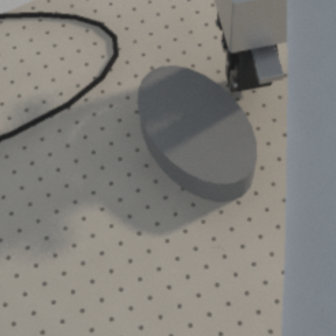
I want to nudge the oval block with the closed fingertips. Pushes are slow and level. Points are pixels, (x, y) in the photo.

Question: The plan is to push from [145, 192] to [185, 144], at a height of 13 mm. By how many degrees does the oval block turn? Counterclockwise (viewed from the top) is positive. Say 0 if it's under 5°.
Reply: 0
